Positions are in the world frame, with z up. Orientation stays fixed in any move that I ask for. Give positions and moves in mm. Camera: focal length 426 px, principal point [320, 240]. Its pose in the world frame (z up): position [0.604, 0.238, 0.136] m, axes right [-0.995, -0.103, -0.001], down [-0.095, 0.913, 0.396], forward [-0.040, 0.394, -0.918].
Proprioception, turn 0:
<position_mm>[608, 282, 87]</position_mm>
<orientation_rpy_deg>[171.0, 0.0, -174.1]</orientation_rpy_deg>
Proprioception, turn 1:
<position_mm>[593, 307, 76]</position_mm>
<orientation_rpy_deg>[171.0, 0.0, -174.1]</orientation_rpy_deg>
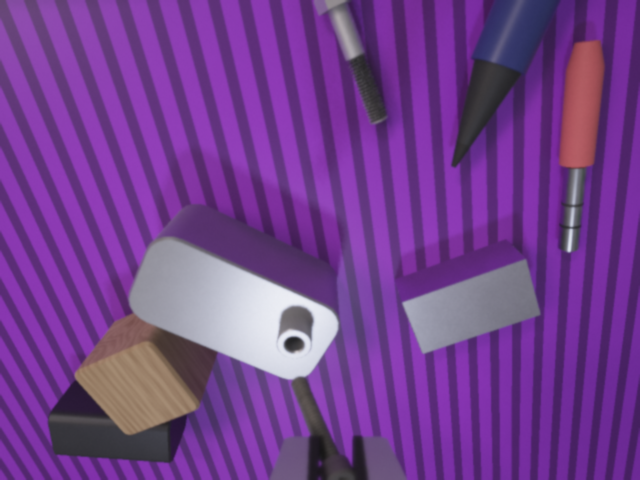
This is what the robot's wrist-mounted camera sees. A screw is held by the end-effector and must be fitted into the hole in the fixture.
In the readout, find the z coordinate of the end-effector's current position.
76 mm

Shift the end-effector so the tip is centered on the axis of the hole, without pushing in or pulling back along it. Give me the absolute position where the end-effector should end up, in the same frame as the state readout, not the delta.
[595, 312, 76]

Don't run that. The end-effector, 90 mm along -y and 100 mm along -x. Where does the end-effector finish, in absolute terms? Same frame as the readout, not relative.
[493, 217, 76]
